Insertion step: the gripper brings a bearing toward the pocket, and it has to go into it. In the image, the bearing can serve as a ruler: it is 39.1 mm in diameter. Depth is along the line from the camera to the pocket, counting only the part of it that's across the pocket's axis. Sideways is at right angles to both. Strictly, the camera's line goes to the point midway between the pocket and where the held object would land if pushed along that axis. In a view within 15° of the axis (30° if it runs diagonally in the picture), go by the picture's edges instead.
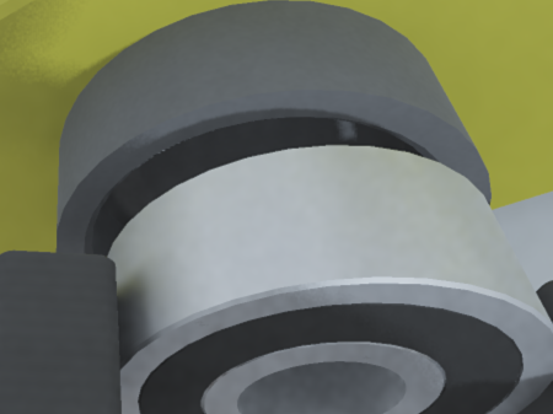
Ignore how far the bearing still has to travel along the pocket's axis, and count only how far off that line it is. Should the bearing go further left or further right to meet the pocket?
left
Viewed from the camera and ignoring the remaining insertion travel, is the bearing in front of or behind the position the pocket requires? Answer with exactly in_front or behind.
in_front
